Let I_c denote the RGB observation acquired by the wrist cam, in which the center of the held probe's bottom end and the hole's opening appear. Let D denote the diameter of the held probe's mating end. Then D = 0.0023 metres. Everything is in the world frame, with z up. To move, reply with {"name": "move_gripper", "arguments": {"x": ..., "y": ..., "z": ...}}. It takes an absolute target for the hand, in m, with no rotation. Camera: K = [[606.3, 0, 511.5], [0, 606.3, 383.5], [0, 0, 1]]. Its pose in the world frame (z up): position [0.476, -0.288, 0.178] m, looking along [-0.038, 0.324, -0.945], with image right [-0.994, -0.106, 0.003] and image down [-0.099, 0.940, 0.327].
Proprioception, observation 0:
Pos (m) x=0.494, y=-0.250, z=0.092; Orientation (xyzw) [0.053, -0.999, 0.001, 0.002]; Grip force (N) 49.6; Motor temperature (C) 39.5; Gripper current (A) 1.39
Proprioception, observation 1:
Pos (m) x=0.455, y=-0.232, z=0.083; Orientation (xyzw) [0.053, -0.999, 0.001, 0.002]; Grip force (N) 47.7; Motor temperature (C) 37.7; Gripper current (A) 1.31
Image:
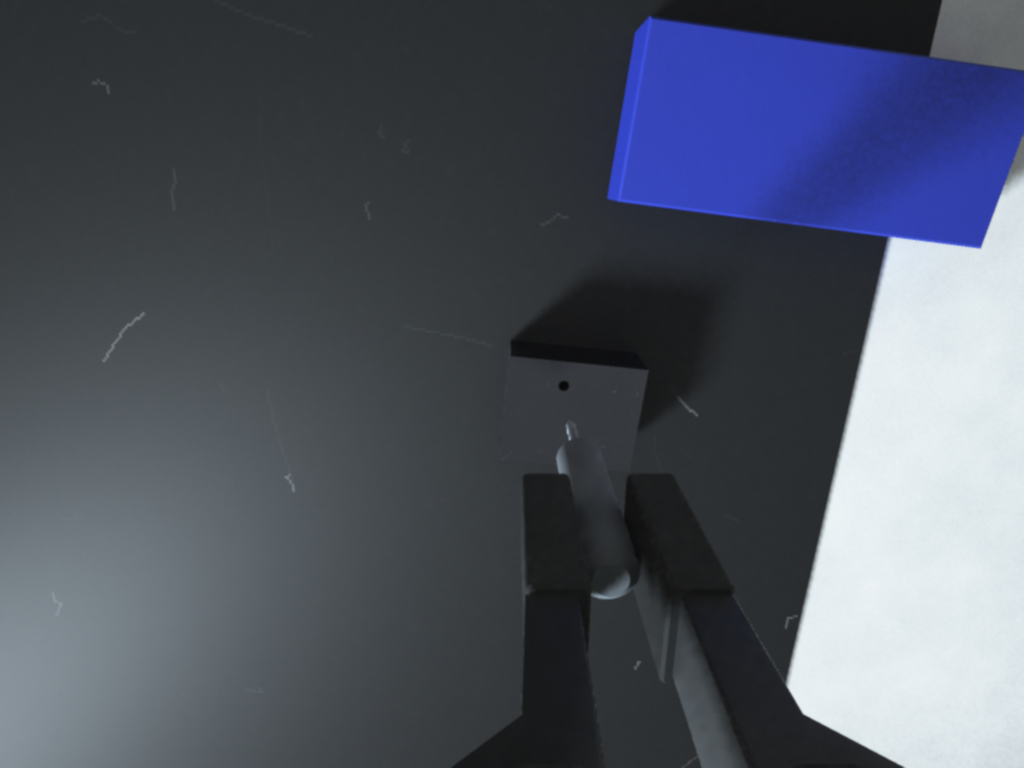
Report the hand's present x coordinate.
0.455
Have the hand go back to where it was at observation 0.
{"name": "move_gripper", "arguments": {"x": 0.494, "y": -0.250, "z": 0.092}}
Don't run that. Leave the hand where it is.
{"name": "move_gripper", "arguments": {"x": 0.455, "y": -0.232, "z": 0.083}}
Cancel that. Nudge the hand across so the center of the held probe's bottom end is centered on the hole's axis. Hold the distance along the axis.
{"name": "move_gripper", "arguments": {"x": 0.455, "y": -0.235, "z": 0.083}}
